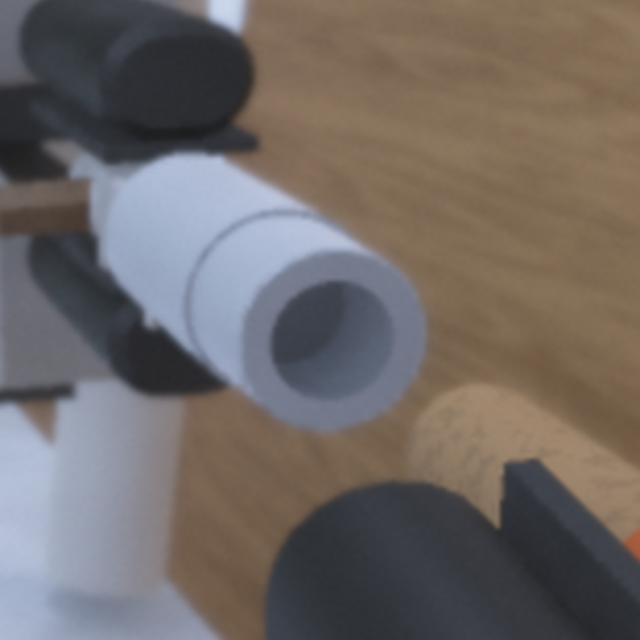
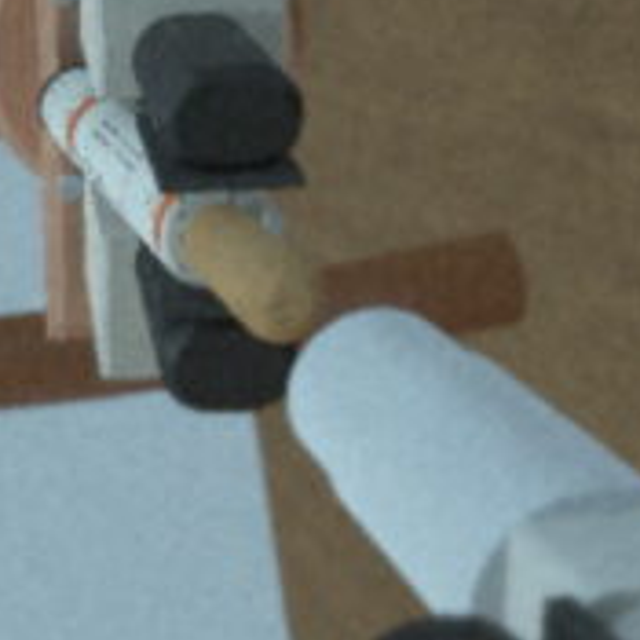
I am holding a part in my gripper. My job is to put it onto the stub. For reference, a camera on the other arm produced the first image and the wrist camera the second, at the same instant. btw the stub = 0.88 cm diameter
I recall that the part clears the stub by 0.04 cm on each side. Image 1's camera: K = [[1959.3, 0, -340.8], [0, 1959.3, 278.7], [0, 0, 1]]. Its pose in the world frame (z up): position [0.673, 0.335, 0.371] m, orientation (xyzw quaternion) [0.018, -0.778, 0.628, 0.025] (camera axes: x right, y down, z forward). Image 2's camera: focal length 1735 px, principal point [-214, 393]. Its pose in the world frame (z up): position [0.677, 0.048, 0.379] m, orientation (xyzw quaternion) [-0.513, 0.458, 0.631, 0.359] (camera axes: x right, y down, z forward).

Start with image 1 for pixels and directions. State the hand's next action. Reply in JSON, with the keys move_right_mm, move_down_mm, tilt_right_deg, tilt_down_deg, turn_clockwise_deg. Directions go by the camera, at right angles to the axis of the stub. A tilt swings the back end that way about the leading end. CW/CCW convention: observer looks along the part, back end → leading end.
{"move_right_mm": -0.2, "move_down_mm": 0.2, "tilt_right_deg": 0, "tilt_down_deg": 0, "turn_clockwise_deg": 0}
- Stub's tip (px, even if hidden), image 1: [463, 441]
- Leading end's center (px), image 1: [332, 341]
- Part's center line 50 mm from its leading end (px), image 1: [165, 219]
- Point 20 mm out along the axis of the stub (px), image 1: [354, 361]
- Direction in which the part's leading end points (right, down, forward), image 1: [0.00, 0.22, -0.98]
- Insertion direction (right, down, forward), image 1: [0.00, 0.21, -0.98]
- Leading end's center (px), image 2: [371, 389]
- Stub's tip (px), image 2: [289, 306]
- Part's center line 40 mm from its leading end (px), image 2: [577, 587]
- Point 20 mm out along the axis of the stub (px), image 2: [353, 367]
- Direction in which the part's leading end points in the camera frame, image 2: [-0.01, -0.32, 0.95]
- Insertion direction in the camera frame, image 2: [-0.01, -0.32, 0.95]
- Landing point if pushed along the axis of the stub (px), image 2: [287, 308]
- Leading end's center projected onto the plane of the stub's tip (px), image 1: [466, 438]
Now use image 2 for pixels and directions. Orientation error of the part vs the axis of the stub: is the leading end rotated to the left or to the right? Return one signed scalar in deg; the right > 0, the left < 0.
0
